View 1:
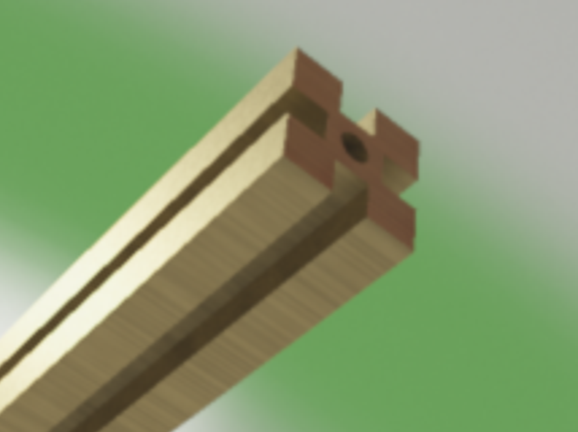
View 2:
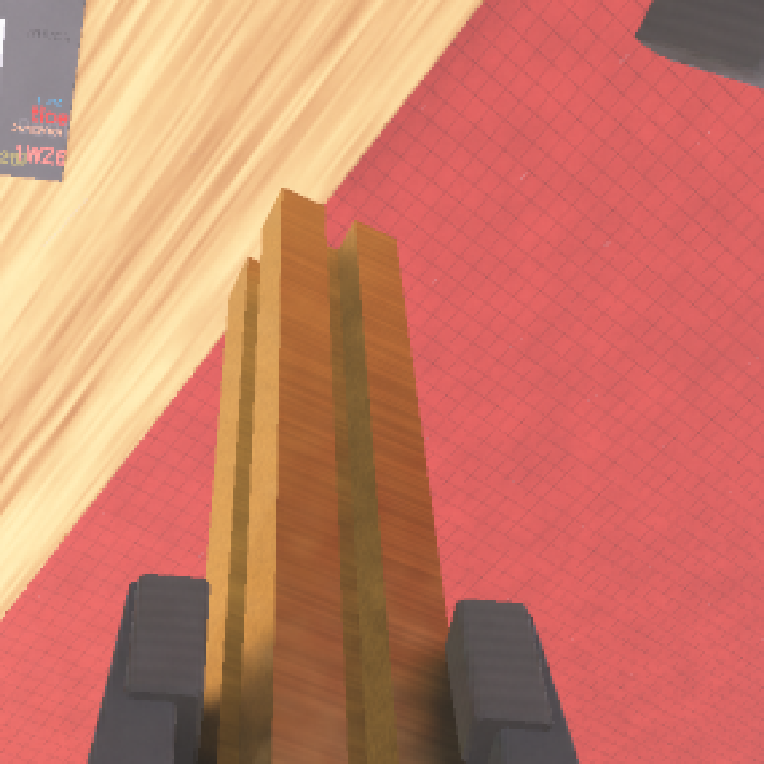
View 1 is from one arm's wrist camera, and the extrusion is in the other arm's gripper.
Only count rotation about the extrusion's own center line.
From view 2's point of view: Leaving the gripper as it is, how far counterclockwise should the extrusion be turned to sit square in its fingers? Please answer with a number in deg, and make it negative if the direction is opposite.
20

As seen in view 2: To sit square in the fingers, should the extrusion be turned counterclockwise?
Yes

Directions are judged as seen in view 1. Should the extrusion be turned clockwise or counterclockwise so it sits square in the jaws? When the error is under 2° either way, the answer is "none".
Clockwise
